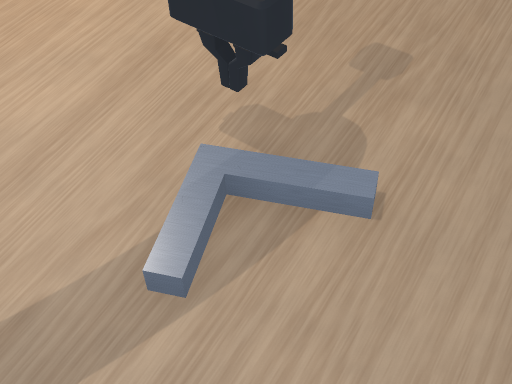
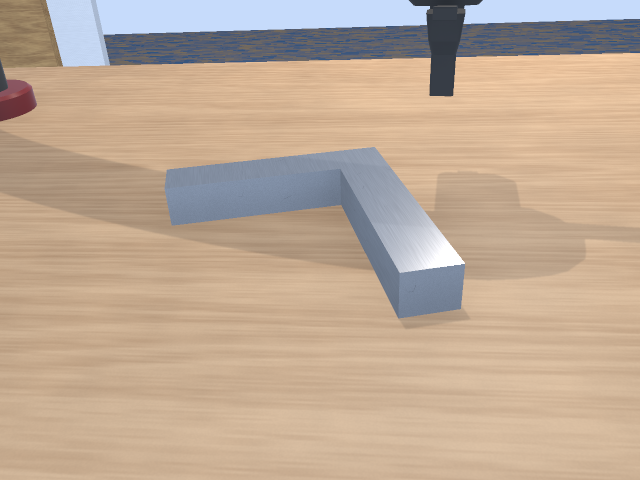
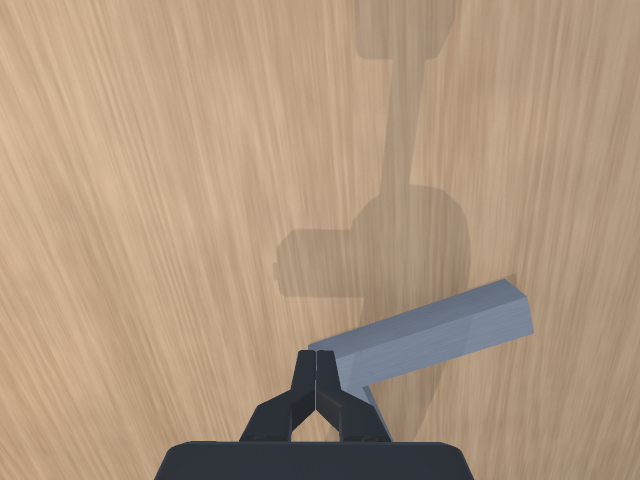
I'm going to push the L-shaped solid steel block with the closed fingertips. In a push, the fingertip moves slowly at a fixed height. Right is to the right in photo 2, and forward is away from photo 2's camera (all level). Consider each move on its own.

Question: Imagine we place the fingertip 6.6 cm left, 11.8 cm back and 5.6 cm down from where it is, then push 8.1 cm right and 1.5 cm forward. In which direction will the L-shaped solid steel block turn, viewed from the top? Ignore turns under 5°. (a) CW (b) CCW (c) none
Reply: b

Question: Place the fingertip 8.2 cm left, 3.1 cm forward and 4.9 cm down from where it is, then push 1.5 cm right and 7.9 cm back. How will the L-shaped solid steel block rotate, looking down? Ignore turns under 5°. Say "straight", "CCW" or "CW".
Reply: straight

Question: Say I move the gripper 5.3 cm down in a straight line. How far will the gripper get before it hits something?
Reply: All the way
